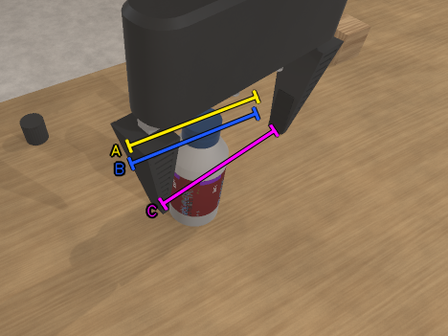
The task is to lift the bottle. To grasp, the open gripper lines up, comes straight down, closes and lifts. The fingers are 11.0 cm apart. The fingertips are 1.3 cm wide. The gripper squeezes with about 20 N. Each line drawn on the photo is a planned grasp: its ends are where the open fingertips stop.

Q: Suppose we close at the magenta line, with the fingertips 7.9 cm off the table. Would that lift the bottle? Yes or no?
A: No
